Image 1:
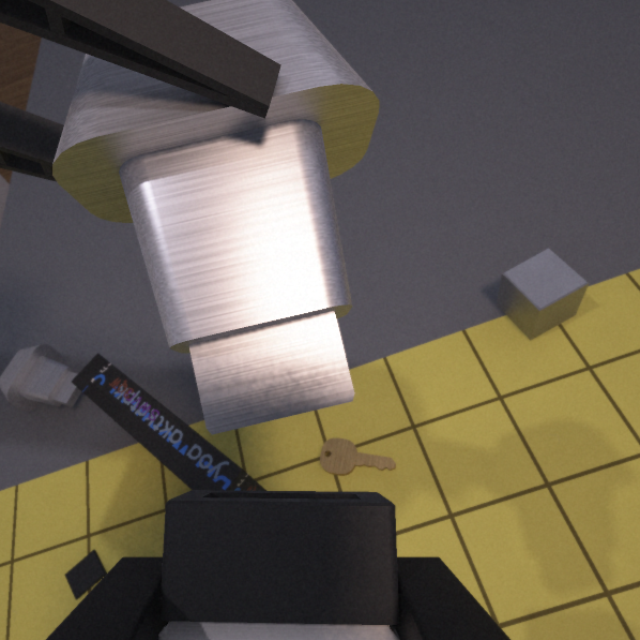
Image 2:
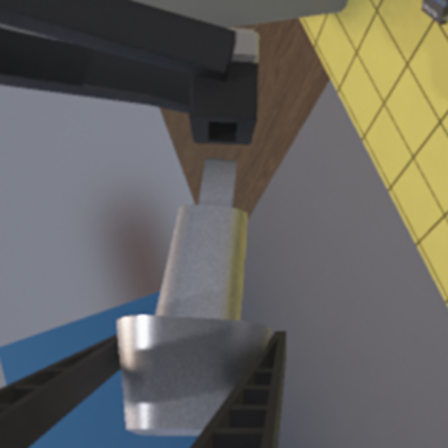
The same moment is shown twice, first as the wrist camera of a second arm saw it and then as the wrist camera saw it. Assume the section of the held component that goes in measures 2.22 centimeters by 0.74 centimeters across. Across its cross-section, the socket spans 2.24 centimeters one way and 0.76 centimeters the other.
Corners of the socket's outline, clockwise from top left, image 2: (207, 121), (239, 122), (236, 141), (208, 141)
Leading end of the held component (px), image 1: (282, 416)
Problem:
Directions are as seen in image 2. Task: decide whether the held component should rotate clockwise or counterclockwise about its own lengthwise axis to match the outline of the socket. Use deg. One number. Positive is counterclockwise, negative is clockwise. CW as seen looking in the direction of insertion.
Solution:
-0.7
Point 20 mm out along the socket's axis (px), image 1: (283, 362)
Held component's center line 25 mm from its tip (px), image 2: (207, 269)
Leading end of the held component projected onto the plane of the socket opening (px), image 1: (282, 495)
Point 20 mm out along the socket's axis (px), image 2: (220, 208)
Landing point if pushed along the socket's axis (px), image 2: (222, 132)
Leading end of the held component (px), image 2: (221, 175)
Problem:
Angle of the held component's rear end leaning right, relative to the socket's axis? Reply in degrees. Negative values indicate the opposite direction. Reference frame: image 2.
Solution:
-5.5
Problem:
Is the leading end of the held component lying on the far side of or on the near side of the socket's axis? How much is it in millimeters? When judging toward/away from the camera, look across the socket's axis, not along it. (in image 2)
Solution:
0.0 mm
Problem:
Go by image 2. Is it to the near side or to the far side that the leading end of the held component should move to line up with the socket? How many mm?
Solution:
0.0 mm
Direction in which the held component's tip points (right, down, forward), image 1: [0.23, 0.97, -0.11]
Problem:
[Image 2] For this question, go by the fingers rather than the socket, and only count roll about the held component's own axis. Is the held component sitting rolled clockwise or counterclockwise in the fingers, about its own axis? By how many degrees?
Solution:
Clockwise, 15.4°
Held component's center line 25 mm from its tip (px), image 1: (247, 261)
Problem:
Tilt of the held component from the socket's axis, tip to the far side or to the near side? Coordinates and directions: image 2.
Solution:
Far side
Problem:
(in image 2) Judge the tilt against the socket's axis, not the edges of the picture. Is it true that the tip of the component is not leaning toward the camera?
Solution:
Yes
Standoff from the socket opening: 11.5 mm
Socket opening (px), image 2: (222, 132)
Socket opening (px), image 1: (281, 495)
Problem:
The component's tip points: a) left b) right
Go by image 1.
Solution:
b
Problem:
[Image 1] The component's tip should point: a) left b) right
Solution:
a
